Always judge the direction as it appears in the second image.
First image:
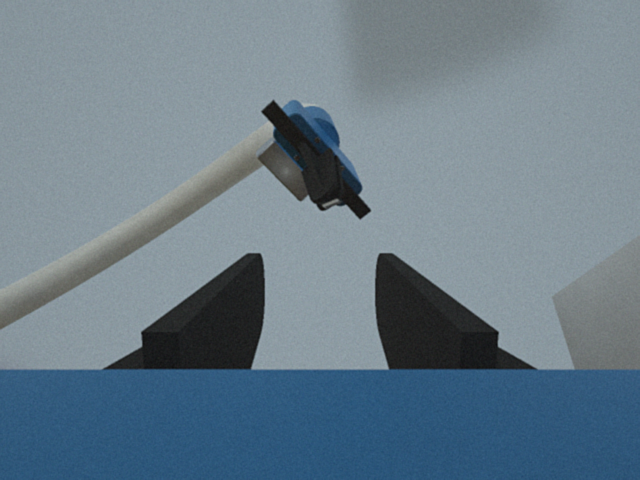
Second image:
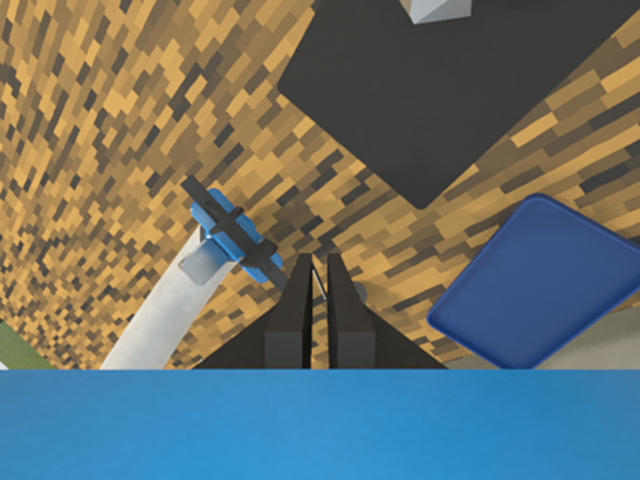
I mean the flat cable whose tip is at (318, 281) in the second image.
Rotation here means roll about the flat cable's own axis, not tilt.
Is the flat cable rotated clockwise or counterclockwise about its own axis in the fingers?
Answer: counterclockwise
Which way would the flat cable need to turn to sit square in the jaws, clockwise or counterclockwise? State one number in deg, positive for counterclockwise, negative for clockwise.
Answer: -23
